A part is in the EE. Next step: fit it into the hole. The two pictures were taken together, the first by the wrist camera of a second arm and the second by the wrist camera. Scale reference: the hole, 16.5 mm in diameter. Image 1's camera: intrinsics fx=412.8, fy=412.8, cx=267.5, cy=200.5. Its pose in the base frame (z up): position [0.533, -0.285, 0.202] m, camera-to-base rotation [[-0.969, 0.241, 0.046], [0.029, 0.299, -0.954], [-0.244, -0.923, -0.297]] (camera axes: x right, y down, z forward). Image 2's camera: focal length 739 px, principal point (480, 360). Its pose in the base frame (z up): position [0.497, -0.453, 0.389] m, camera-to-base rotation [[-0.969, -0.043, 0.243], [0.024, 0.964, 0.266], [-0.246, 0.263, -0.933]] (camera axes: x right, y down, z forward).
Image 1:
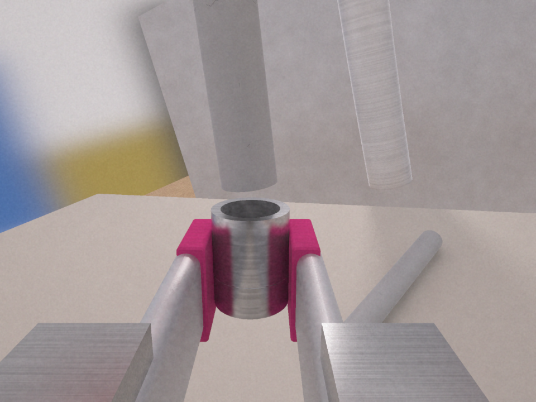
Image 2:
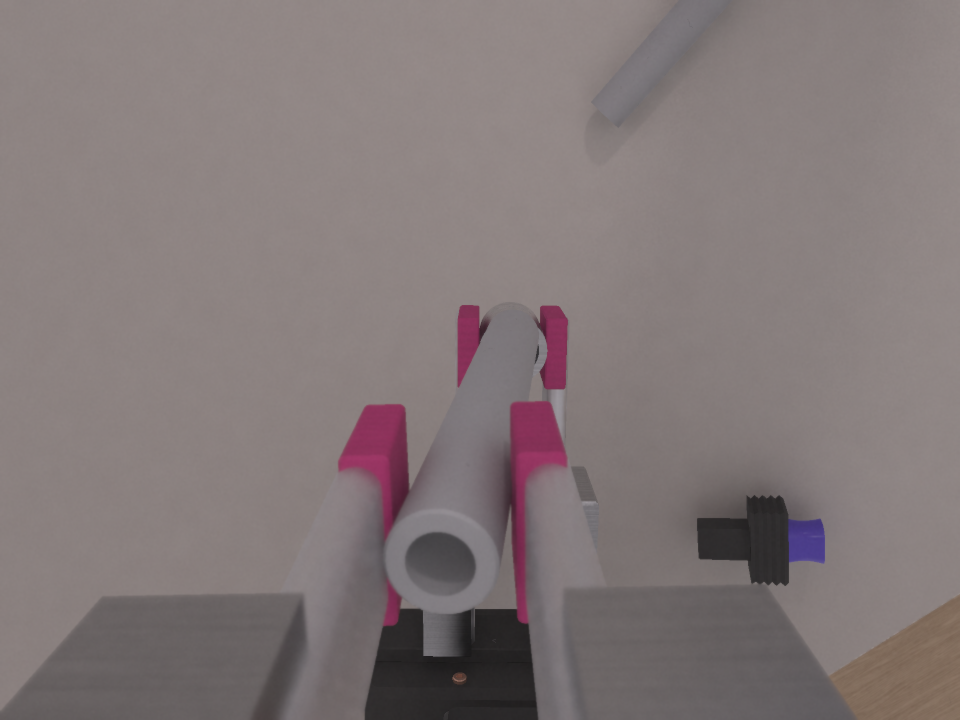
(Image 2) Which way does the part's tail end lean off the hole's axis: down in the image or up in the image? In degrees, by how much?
1.0 deg down
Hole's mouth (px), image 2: (513, 350)
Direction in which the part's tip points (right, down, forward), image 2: [0.12, -0.27, 0.96]
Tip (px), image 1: (249, 183)
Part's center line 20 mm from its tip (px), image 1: (240, 113)
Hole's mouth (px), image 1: (250, 208)
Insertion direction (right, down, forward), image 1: [0.00, 0.96, 0.28]
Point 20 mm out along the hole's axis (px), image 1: (249, 135)
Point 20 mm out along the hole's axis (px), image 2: (516, 367)
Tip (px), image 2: (512, 335)
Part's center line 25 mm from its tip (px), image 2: (506, 356)

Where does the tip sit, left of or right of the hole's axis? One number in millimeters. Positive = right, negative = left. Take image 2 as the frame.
0
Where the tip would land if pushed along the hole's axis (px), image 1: (249, 201)

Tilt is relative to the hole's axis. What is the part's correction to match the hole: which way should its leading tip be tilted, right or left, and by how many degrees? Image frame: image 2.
Left, 6.6 degrees

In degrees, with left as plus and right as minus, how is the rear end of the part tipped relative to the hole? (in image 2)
+6.6°
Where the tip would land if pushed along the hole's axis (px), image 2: (512, 331)

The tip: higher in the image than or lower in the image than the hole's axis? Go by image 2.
Higher

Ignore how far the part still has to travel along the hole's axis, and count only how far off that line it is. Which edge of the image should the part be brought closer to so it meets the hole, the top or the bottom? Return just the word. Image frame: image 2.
bottom
